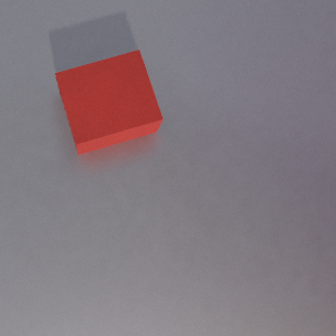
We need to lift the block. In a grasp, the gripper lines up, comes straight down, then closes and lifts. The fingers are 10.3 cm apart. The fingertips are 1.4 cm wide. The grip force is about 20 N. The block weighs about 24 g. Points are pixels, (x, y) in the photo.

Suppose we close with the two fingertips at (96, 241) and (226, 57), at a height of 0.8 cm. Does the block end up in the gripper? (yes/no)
no
